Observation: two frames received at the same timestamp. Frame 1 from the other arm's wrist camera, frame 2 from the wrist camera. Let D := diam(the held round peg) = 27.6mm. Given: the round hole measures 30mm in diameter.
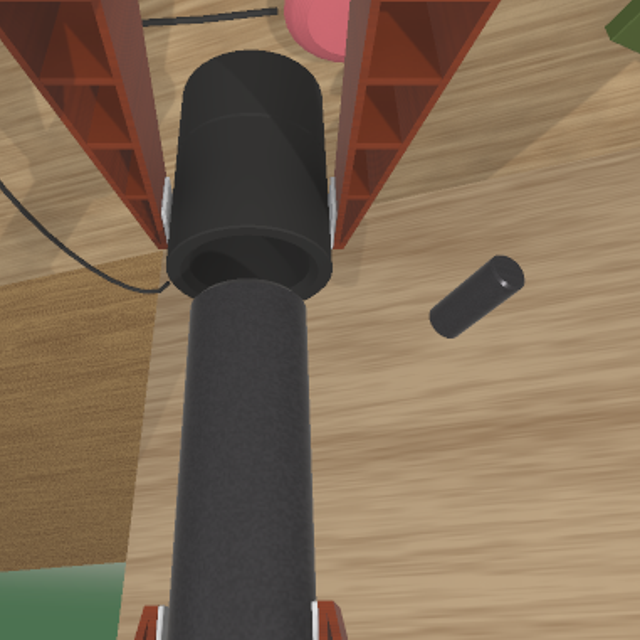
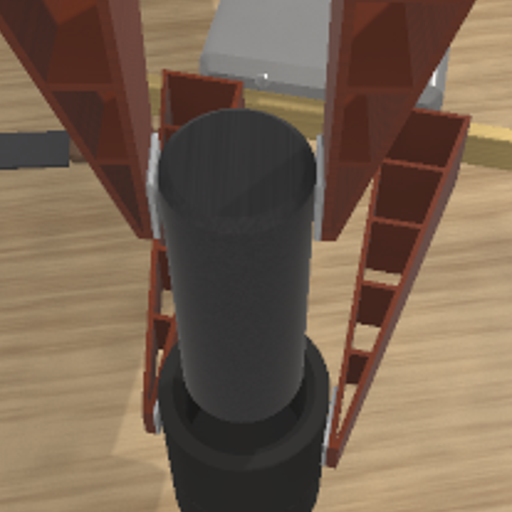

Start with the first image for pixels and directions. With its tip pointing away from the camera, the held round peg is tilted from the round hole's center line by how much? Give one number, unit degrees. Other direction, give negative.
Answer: 0

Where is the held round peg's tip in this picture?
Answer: (248, 303)

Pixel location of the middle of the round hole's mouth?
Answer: (249, 273)

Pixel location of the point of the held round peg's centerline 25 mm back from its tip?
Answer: (246, 405)

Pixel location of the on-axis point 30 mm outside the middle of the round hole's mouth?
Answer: (247, 390)

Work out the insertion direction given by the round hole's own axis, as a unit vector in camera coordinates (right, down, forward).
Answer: [0.00, -0.82, 0.57]

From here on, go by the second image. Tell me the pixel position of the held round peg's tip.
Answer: (243, 370)

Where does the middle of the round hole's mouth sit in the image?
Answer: (244, 386)

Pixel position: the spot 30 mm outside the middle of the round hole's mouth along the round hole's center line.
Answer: (242, 324)

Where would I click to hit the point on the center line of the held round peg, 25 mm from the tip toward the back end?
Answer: (241, 316)

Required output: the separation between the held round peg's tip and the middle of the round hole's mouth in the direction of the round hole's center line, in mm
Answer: 8.4

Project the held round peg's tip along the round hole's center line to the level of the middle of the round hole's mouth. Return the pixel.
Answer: (244, 386)

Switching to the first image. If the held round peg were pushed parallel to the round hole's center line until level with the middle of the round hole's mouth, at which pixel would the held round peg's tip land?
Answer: (249, 273)
